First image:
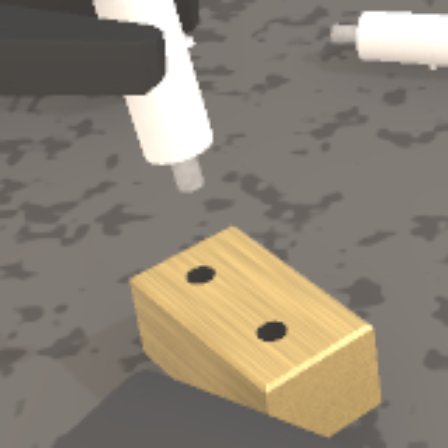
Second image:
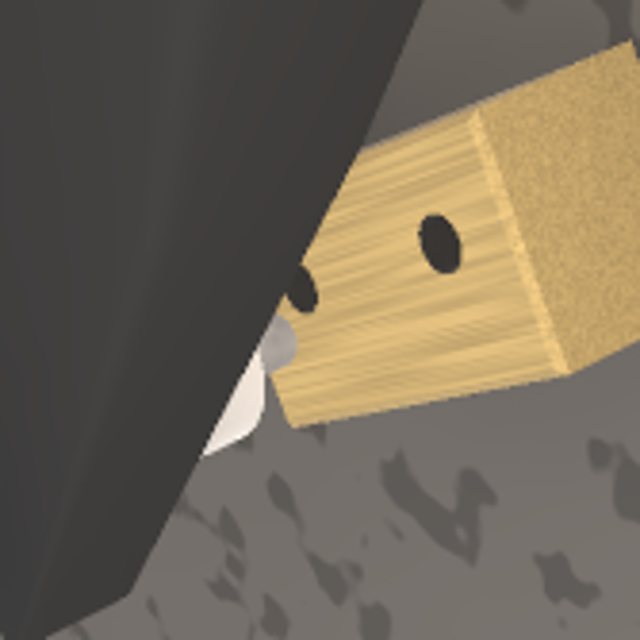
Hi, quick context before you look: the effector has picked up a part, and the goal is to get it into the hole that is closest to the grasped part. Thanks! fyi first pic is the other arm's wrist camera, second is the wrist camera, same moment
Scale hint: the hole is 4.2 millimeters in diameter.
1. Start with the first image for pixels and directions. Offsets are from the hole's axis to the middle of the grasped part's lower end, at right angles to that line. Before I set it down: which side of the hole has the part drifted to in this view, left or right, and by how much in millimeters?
Right, 0.8 millimeters
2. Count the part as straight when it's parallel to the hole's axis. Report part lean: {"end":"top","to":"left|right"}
{"end":"top","to":"left"}
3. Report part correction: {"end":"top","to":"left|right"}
{"end":"top","to":"right"}
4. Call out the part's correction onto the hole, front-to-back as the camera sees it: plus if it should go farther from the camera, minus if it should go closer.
-0.8 mm
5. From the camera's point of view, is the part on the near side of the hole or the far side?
The far side.
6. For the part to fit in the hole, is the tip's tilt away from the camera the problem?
No
